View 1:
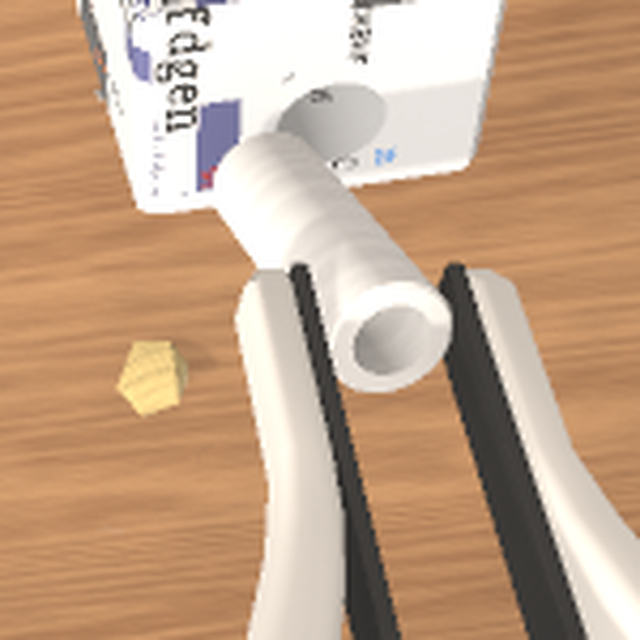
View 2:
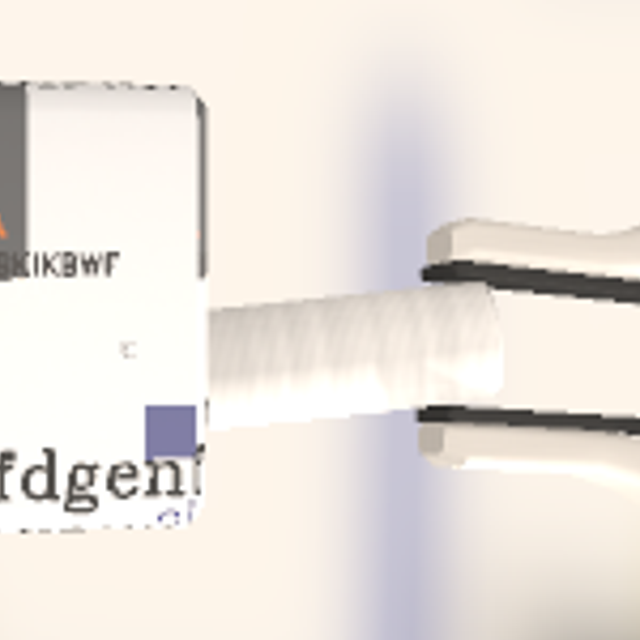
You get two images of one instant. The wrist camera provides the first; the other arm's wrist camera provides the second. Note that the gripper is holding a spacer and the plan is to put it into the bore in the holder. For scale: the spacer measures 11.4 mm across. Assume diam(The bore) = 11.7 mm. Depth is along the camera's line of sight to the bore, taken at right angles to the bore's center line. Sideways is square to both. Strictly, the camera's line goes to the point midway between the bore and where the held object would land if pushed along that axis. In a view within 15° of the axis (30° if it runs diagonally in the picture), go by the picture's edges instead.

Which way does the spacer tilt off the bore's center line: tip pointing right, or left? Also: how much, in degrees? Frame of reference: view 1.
left, 11°
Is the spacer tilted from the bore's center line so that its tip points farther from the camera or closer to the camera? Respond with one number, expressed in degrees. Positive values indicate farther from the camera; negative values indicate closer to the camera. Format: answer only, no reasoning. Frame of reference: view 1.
14
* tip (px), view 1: [265, 181]
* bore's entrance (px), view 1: [330, 123]
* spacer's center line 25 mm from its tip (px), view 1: [376, 320]
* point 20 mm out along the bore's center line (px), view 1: [397, 272]
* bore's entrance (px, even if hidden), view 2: [149, 282]
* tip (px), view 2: [203, 370]
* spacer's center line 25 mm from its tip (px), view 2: [459, 342]
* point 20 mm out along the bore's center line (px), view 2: [344, 281]
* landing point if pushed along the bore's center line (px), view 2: [146, 371]
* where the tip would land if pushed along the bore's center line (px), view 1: [250, 141]
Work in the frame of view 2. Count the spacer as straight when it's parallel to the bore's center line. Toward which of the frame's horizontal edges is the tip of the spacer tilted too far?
Toward the bottom edge
